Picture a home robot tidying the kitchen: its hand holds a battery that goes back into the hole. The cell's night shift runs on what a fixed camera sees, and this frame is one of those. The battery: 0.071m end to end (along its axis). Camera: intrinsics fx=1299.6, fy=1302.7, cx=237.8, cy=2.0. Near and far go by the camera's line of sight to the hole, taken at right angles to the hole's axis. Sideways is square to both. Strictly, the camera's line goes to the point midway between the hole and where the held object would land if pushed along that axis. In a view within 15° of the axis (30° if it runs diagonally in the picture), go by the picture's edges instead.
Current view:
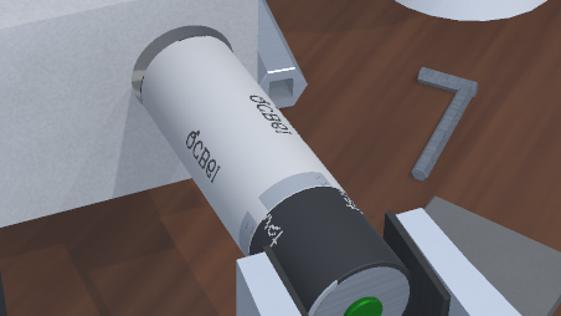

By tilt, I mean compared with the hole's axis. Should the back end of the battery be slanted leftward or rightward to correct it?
It should be slanted leftward.
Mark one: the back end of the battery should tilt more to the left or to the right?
left
